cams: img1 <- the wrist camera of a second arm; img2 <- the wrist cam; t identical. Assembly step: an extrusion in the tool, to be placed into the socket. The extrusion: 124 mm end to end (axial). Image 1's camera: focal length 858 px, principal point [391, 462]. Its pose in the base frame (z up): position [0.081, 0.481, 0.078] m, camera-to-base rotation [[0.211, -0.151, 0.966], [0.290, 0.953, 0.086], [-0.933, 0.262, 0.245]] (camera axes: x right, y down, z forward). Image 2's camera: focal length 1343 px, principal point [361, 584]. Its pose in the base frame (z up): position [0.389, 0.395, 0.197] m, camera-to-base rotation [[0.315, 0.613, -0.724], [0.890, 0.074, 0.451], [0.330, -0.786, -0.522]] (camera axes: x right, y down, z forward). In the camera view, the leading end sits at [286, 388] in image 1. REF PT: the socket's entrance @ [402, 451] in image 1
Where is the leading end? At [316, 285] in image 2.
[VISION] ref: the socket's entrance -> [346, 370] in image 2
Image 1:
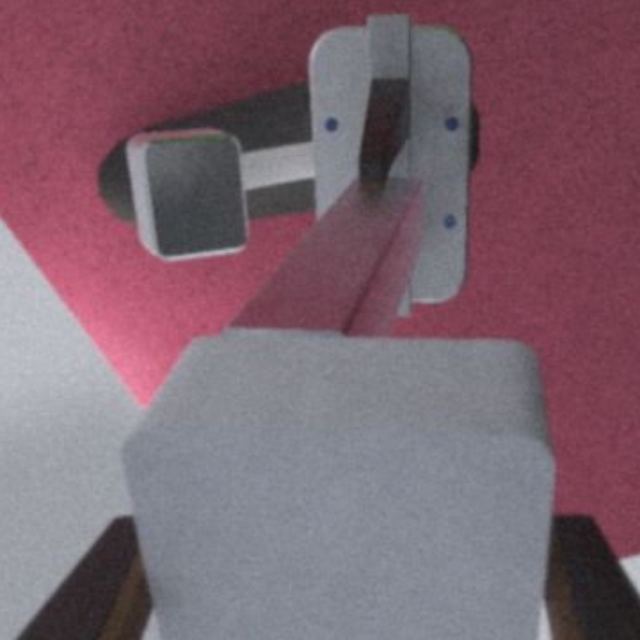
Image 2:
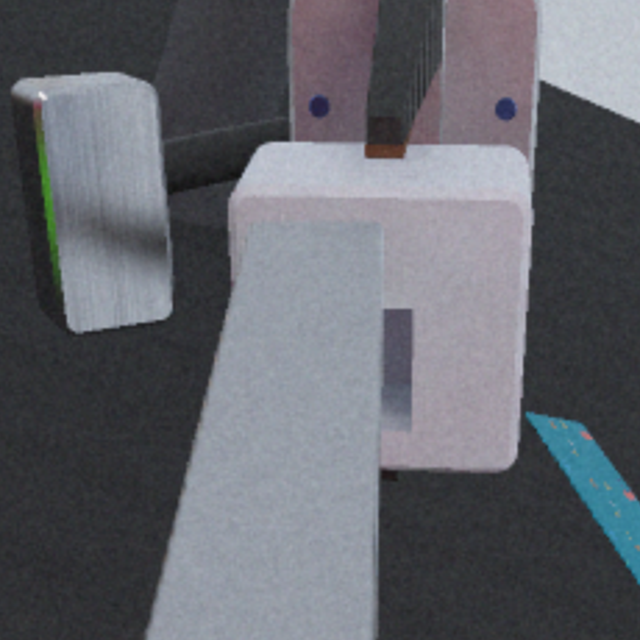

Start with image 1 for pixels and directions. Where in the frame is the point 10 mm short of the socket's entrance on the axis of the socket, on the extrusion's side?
[406, 418]
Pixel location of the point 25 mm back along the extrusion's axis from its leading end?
[318, 334]
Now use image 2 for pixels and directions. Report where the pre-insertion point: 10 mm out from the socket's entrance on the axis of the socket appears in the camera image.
[341, 395]
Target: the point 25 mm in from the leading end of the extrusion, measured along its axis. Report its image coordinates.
[307, 358]
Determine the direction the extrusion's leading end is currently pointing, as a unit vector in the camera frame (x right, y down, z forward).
[0.02, -0.58, 0.82]
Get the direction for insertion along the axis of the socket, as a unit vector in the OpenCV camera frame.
[0.08, -0.53, 0.84]
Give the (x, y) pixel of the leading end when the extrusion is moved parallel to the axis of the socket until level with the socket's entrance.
[326, 256]
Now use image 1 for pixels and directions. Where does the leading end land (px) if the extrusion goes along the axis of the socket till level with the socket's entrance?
[269, 430]
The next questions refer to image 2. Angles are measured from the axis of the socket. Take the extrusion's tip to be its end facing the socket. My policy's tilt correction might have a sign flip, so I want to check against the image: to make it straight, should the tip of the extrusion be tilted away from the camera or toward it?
The tip should be tilted away from the camera.
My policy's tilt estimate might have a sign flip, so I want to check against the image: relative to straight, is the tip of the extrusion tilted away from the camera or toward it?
The tip is tilted toward the camera.
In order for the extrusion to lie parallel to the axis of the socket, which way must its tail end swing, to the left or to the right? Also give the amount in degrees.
4° left
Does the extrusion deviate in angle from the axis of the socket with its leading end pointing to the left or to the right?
left
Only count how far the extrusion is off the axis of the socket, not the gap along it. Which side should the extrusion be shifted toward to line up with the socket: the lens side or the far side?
the far side
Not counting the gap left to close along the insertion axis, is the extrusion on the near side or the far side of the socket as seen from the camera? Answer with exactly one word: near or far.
near
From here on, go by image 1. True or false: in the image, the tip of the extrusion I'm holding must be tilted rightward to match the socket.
True
